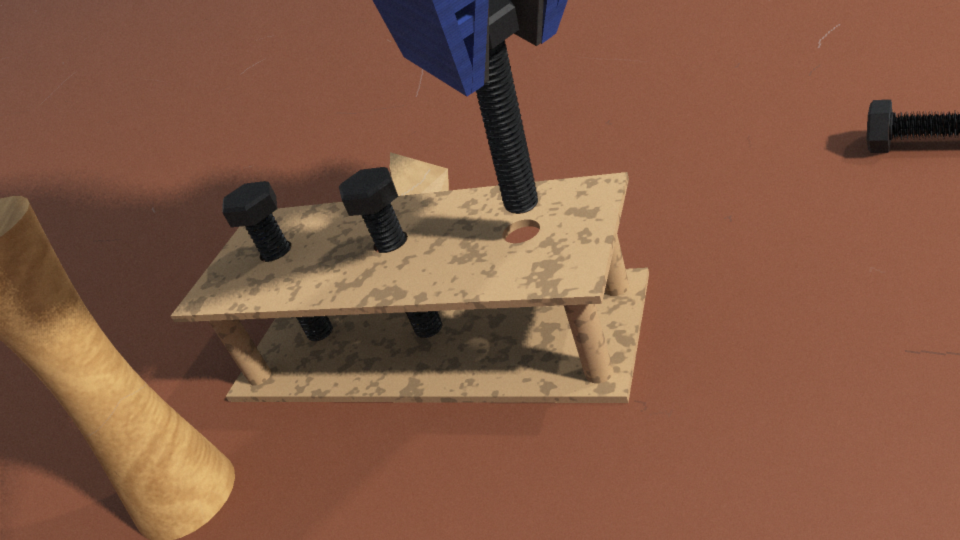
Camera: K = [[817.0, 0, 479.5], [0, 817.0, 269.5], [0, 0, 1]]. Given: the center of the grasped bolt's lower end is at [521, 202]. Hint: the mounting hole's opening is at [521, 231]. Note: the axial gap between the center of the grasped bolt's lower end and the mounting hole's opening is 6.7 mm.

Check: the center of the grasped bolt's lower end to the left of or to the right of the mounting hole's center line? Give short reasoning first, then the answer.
Leading end at [521, 202], mounting hole at [521, 231]
Gap along the axis ≈ 6.7 mm
Pushed straight in, it lands at [531, 234]
Its miss has a component of 8.5 px to the right
Scale that way ≈ 5.8 px/mm
Offset = 8.5 / 5.8 = 1.5 mm
Answer: right
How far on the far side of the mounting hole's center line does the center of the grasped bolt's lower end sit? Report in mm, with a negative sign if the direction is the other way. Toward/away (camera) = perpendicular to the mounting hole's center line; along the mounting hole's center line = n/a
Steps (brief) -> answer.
Leading end at [521, 202], mounting hole at [521, 231]
Gap along the axis ≈ 6.7 mm
Pushed straight in, it lands at [531, 234]
Its miss has a component of 6.3 px nearer to the camera
Scale that way ≈ 3.24 px/mm
Offset = 6.3 / 3.24 = 1.9 mm
Answer: -1.9
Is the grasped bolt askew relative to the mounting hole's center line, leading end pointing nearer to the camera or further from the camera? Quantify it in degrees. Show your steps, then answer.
If it were straight, the grasped bolt would be seen about 58° from end-on
It's seen about 50° from end-on
Its back end leans 58 - 50 = 8° nearer to the camera, so its leading end points further from the camera
Answer: further, 8°
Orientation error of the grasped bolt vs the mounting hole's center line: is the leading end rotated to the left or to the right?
left
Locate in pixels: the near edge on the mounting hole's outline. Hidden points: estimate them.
[524, 241]
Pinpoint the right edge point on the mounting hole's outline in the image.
[539, 225]
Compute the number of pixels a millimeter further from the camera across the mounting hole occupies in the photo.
3.2
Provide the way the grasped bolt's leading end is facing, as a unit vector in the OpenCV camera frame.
[0.21, 0.69, 0.69]
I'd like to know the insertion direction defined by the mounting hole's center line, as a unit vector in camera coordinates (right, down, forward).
[0.28, 0.76, 0.58]
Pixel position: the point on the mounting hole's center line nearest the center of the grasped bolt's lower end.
[511, 199]
